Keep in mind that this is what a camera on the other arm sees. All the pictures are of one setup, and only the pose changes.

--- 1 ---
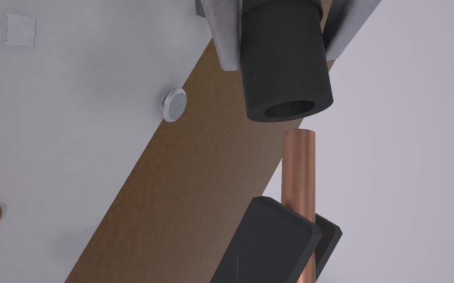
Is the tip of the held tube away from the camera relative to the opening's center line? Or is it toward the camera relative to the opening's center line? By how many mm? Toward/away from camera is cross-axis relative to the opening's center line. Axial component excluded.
toward, 0.8 mm

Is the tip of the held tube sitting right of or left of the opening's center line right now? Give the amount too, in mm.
right, 2.0 mm

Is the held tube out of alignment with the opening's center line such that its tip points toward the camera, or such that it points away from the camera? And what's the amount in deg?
away, 5.8°

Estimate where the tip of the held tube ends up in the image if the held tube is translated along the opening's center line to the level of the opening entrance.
[294, 107]

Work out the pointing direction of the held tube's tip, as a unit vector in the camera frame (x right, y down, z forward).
[0.06, -0.98, 0.21]

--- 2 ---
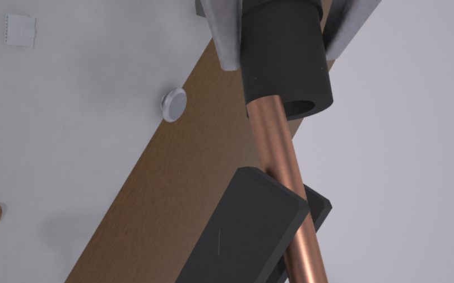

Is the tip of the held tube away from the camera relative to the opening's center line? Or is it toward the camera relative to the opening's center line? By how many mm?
toward, 15.2 mm

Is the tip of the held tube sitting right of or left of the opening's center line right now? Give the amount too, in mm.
left, 7.6 mm

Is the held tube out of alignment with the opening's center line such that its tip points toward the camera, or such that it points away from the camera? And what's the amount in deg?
toward, 3.6°

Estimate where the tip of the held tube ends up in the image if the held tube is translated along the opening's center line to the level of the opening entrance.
[263, 99]

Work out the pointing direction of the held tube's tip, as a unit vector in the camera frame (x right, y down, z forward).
[-0.22, -0.97, 0.11]

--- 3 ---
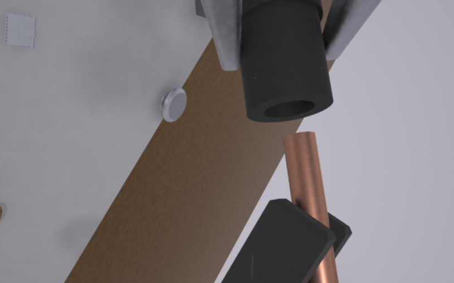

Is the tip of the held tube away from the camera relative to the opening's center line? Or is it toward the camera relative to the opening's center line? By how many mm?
toward, 0.5 mm

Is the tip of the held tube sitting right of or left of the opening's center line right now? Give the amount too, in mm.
right, 1.8 mm

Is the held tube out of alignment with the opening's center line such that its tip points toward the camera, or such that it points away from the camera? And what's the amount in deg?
toward, 0.2°

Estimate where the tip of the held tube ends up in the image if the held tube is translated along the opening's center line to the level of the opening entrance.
[294, 108]

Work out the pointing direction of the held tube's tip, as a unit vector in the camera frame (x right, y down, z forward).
[-0.11, -0.98, 0.15]

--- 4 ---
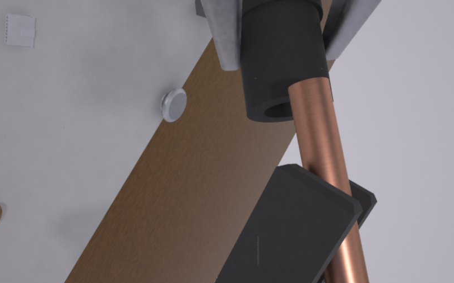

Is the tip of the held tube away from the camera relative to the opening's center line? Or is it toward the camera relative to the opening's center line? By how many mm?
toward, 25.8 mm

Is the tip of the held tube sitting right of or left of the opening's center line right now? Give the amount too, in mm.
right, 6.4 mm

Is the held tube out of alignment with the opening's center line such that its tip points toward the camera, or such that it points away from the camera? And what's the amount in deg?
toward, 4.9°

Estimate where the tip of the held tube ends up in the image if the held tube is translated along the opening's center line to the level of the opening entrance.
[306, 78]

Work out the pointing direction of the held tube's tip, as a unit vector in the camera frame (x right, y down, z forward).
[-0.17, -0.98, 0.08]

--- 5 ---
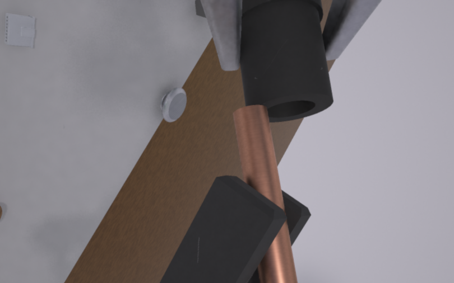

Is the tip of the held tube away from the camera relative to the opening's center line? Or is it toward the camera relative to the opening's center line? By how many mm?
toward, 12.2 mm

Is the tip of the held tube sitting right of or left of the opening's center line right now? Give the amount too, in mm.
left, 12.6 mm

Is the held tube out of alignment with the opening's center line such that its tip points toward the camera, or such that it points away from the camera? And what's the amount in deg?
away, 0.5°

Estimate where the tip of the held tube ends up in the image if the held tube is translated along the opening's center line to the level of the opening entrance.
[249, 104]

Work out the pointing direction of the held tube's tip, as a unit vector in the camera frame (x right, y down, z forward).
[-0.14, -0.98, 0.17]

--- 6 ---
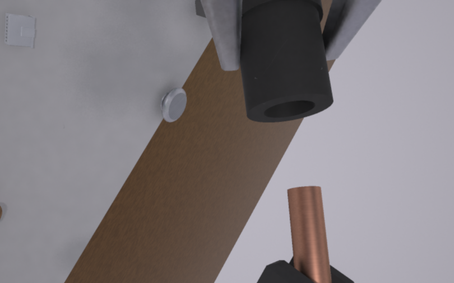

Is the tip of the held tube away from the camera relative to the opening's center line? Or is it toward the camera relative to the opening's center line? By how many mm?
toward, 1.7 mm

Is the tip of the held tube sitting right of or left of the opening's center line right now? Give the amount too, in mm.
right, 0.8 mm

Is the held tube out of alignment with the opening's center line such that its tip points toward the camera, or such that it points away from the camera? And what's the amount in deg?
away, 4.2°

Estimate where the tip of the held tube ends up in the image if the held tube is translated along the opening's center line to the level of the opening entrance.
[291, 107]

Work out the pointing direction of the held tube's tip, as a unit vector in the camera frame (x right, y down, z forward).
[-0.05, -0.98, 0.21]
